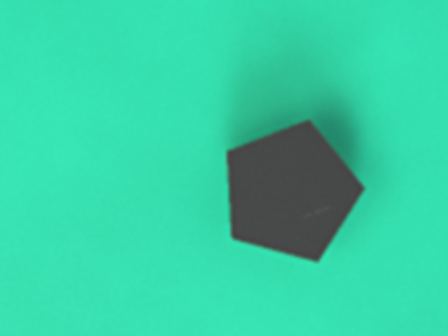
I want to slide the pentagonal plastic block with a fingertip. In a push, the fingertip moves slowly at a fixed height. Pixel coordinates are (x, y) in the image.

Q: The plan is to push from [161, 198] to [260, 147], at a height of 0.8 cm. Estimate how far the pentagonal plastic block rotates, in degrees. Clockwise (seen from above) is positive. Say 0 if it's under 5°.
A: 50

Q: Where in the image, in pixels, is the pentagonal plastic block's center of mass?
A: [288, 191]
